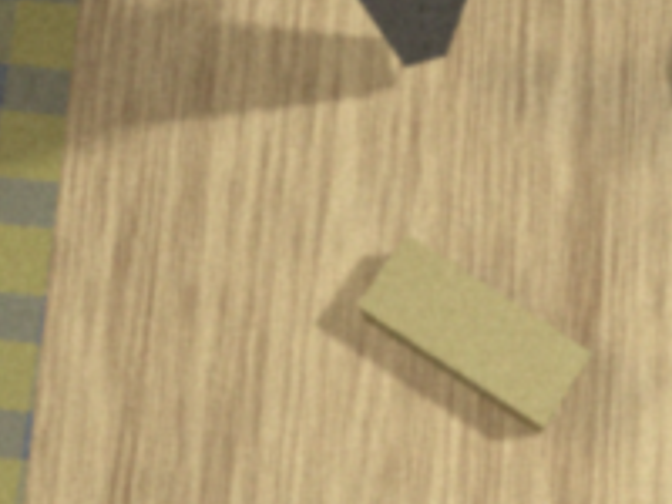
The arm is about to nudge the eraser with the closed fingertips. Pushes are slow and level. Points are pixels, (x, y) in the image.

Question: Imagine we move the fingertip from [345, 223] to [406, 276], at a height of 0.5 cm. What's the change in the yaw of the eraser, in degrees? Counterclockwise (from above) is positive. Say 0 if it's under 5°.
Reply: 0
